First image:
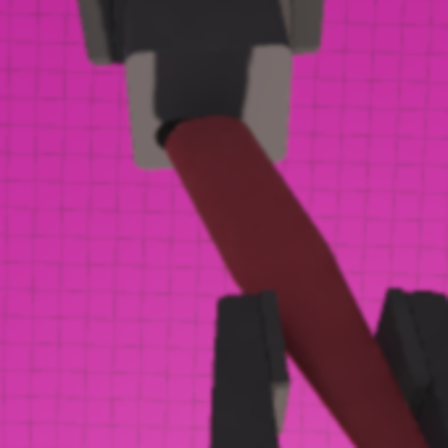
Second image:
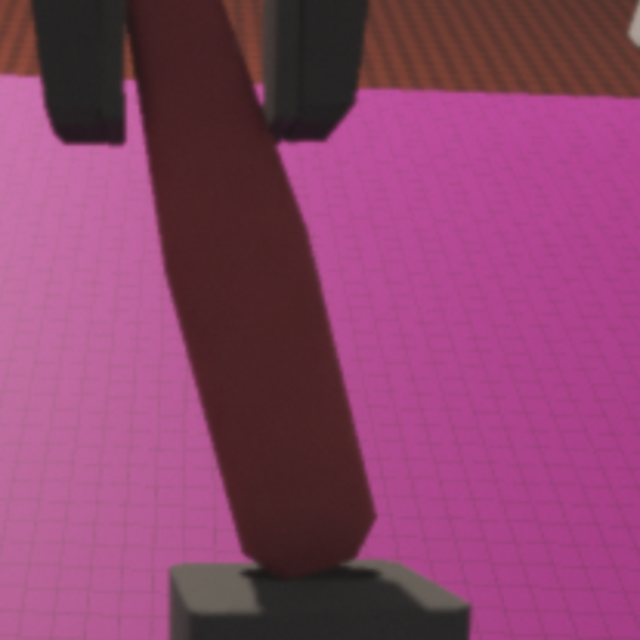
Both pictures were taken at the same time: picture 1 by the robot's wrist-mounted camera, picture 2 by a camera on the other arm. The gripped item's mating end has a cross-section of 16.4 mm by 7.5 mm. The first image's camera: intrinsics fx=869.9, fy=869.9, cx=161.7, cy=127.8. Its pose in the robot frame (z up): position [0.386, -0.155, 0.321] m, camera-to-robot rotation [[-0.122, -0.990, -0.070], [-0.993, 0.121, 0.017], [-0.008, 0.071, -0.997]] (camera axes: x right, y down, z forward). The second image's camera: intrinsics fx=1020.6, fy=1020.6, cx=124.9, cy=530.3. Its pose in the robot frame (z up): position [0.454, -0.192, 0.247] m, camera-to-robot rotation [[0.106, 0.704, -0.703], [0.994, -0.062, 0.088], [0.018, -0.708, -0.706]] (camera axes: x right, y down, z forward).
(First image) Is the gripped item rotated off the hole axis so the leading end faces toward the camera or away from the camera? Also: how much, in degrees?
Away, 4 degrees
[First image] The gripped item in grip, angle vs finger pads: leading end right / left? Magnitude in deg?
Left, 16 degrees
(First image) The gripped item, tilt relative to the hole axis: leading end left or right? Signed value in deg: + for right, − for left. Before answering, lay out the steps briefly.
Leading end at x=200, y=128
50 mm back along its center line: x=316, y=321
If it were straight, that would be at x=220, y=354
The difference has a component of 98.4 px right
At about 7.02 px/mm, that's 98.4 / 7.02 = 14.0 mm
Its tail end leans asin(14.0 / 50) = 16° that way, so its leading end points left
=> -16
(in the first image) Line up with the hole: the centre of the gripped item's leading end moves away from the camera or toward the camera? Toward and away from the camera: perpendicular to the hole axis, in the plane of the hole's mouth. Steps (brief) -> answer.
The first image: leading end at x=200, y=128, hole at x=200, y=135
The second image: leading end at x=316, y=565, hole at x=310, y=573
Let g be the gap along the axis, d the offset away from the first image's camera, and s the offset to the right in the first image
s ≈ 0.1 mm
In the first image it looks -1.3 mm out along the axis: 0.66 g + 0.75 d = -1.3
In the second image it looks 0.9 mm out along the axis: 0.98 g + 0.18 d - 0.05 s = 0.9
Solving: g = 1.5 mm, d = -3.0 mm
=> Away
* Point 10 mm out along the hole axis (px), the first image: x=203, y=171
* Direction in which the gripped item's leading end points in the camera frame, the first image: [-0.30, -0.55, 0.78]
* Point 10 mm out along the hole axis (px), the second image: x=312, y=491
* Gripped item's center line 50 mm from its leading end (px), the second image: x=206, y=136
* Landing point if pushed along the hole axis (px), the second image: x=316, y=578
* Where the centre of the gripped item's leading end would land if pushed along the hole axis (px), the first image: x=199, y=122
